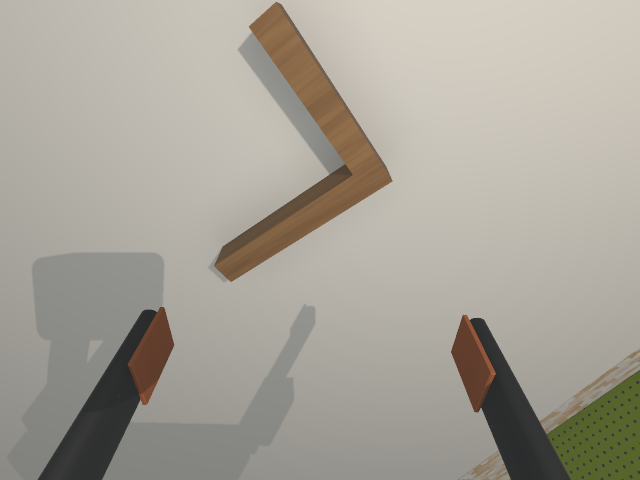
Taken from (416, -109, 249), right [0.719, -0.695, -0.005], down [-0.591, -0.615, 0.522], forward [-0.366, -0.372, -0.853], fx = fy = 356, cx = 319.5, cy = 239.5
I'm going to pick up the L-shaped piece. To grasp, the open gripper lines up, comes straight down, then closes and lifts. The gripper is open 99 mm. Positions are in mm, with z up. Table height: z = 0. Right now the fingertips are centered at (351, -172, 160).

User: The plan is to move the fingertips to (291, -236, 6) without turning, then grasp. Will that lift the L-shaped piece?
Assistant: No

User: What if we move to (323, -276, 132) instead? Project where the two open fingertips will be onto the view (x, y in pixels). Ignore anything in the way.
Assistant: (321, 413) and (501, 417)

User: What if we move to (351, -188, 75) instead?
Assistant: (249, 231) and (424, 236)
